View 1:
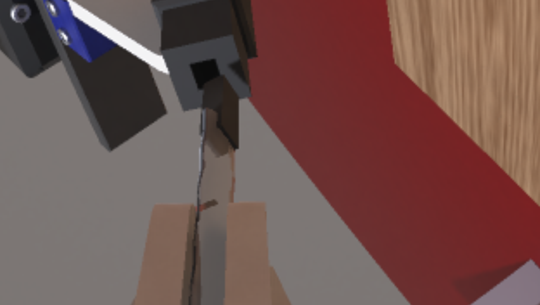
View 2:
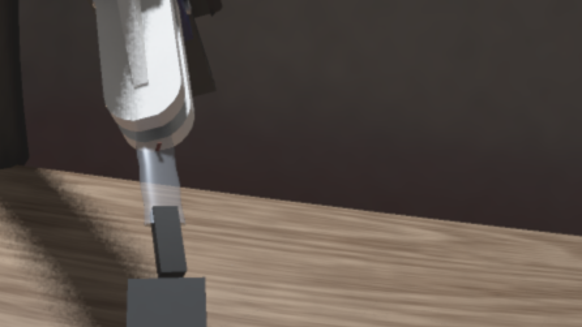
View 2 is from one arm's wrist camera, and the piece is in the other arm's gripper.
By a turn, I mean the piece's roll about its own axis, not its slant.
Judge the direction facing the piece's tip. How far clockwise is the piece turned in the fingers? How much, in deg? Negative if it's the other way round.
26.9
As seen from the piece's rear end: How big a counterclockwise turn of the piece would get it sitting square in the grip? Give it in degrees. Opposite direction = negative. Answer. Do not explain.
-26.9
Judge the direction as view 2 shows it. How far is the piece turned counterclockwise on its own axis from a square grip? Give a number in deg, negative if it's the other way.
-26.9
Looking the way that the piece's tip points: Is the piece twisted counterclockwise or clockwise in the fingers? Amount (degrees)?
26.9° counterclockwise
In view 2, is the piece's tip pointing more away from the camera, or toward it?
toward
